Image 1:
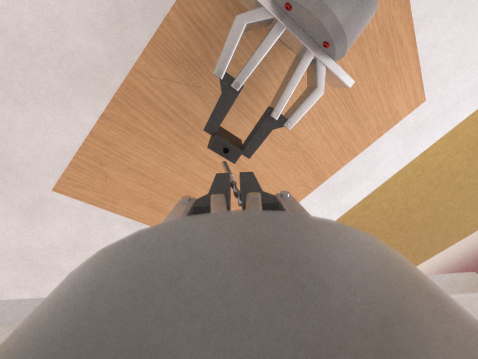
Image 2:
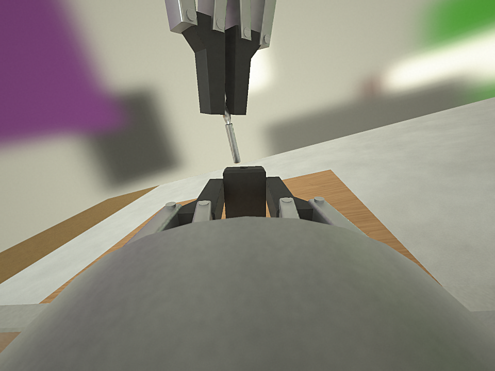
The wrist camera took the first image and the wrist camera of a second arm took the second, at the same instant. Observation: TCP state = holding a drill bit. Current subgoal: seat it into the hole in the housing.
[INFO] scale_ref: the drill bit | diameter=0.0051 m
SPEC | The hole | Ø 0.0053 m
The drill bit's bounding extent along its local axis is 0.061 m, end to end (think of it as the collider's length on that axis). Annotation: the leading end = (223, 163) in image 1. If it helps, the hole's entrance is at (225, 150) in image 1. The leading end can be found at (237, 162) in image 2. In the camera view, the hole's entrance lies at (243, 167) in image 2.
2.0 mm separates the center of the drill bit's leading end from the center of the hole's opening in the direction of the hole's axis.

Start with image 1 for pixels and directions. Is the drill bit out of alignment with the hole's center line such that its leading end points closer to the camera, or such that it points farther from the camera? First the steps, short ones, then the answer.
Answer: Leading end at (223, 163)
50 mm back along its center line: (238, 194)
If it were straight, that would be at (221, 196)
The difference has a component of 1.8 px closer to the camera
At about 1.34 px/mm, that's 1.8 / 1.34 = 1.3 mm
Its back end leans asin(1.3 / 50) = 1° that way, so its leading end points farther from the camera
Final answer: Farther

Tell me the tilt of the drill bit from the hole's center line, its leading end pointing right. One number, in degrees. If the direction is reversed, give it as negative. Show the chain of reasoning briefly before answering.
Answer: Leading end at (223, 163)
50 mm back along its center line: (238, 194)
If it were straight, that would be at (221, 196)
The difference has a component of 16.5 px right
At about 1.6 px/mm, that's 16.5 / 1.6 = 10.3 mm
Its back end leans asin(10.3 / 50) = 12° that way, so its leading end points left
Final answer: -12

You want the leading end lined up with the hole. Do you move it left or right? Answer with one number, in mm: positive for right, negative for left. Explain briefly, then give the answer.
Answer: Leading end at (223, 163), hole at (225, 150)
Gap along the axis ≈ 2.0 mm
Pushed straight in, it lands at (224, 162)
Its miss has a component of 1.0 px left
Scale that way ≈ 1.18 px/mm
Offset = 1.0 / 1.18 = 0.8 mm
Final answer: 0.8

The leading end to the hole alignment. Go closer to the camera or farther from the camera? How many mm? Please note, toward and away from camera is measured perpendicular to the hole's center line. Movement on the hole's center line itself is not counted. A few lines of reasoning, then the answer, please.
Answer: Image 1: leading end at (223, 163), hole at (225, 150)
Image 2: leading end at (237, 162), hole at (243, 167)
Let g be the gap along the axis, d the offset away from image 1's camera, and s the offset to the right in image 1
s ≈ -0.8 mm
In image 1 it looks 10.7 mm out along the axis: 0.35 g + 0.94 d + 0.01 s = 10.7
In image 2 it looks 3.9 mm out along the axis: 0.98 g + 0.17 d - 0.09 s = 3.9
Solving: g = 2.1 mm, d = 10.6 mm
Final answer: Closer, 10.6 mm

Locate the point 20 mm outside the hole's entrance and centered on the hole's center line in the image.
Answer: (225, 160)

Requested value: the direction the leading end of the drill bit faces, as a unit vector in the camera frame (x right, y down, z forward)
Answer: [-0.25, -0.46, 0.85]

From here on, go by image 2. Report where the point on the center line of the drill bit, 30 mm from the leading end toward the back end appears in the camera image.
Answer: (227, 119)

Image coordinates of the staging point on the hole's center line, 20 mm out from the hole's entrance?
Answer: (242, 137)

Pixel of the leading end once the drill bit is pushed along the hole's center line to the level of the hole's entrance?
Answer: (237, 165)

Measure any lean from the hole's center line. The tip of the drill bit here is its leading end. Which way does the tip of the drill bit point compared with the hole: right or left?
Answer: Right

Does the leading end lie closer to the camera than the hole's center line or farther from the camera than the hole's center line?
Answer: Farther

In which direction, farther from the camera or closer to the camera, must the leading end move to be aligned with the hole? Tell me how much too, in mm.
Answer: Closer, 9.8 mm
